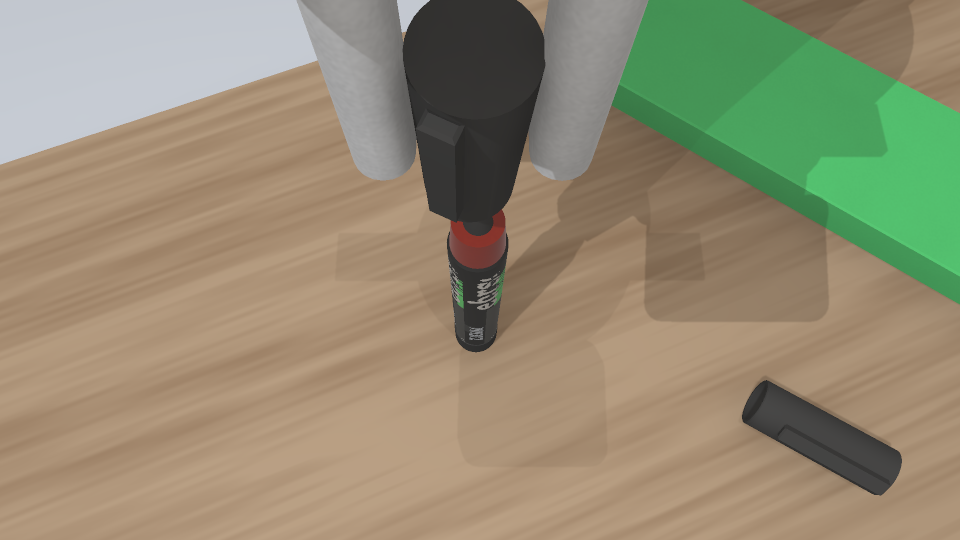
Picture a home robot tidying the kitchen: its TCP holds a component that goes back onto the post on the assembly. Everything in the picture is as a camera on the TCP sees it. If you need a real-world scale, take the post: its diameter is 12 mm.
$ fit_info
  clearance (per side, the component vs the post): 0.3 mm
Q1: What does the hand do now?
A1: Swing the component's top 8° away from the viewer, pivoting on its bottom. Shift the component 2 mm to the right and 1 mm away from the viewer. Then slide it straight on.

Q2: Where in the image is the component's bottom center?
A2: (469,179)

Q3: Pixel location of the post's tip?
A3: (478,206)

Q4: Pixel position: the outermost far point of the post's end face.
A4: (478,197)

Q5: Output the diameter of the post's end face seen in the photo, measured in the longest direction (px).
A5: 19 px

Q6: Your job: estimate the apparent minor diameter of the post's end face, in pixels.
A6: 18 px

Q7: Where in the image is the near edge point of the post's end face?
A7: (478,215)

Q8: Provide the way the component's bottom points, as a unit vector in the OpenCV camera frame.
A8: [-0.03, 0.18, 0.98]

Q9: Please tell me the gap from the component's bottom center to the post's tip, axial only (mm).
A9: 13 mm

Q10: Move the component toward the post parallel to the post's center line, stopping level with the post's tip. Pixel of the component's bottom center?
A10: (469,211)

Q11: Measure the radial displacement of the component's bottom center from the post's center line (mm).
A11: 2 mm
